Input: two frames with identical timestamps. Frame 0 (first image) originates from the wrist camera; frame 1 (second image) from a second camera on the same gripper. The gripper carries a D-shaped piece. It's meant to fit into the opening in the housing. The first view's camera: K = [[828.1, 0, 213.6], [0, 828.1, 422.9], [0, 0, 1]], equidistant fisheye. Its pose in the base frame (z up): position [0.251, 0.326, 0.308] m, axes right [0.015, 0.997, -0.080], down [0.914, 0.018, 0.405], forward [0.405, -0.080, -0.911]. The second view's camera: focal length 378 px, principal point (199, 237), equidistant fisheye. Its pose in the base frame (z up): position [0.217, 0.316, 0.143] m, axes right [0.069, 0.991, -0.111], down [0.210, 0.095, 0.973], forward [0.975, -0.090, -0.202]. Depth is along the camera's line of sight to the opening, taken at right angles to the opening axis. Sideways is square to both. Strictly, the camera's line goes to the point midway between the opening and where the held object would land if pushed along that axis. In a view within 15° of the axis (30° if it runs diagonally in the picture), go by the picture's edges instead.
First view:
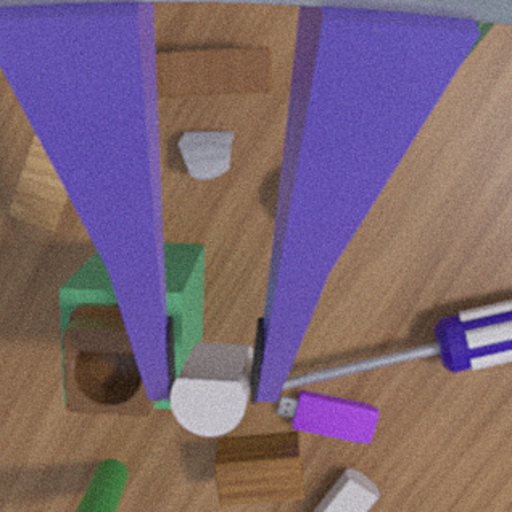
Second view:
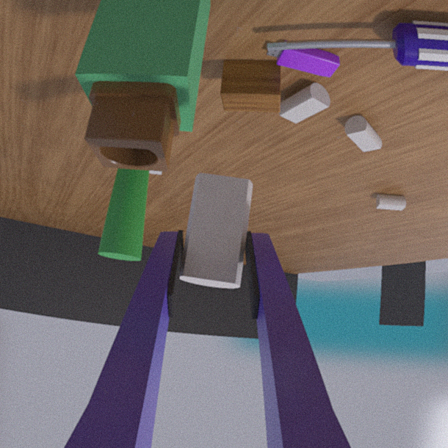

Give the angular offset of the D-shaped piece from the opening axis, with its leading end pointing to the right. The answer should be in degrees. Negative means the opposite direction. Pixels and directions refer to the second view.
2.7
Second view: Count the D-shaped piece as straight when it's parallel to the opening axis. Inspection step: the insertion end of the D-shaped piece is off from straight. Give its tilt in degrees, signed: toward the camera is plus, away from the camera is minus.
-2.1°
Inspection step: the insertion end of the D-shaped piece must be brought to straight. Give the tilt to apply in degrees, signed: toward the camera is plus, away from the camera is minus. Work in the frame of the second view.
2.1°
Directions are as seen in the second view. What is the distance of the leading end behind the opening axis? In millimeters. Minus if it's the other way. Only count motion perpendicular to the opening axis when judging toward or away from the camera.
-13.5
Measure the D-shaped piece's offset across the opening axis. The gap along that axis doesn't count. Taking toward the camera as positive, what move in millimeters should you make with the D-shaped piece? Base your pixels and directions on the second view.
-13.5 mm
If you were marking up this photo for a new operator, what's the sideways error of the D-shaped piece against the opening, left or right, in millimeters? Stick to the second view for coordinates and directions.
Right, 31.4 mm
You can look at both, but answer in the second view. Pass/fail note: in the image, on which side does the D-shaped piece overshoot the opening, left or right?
Right
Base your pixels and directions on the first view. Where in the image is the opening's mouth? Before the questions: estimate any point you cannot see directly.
(107, 373)
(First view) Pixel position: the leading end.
(222, 362)
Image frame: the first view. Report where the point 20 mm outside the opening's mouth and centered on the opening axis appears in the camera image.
(91, 400)
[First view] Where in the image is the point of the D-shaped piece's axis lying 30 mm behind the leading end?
(208, 400)
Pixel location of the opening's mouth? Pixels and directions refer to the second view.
(128, 155)
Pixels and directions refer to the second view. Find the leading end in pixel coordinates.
(224, 182)
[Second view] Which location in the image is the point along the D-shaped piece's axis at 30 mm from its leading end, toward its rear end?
(209, 281)
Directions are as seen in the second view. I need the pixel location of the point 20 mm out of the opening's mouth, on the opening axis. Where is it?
(118, 212)
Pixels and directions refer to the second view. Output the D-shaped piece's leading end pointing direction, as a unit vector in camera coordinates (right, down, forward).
[0.15, -0.96, 0.24]
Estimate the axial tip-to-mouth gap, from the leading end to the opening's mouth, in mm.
9.8 mm
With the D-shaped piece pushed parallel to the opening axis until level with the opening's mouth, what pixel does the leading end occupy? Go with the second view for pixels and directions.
(226, 153)
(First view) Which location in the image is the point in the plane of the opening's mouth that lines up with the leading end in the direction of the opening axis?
(225, 350)
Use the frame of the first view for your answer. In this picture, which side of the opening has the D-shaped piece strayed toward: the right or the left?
It has strayed toward the right.
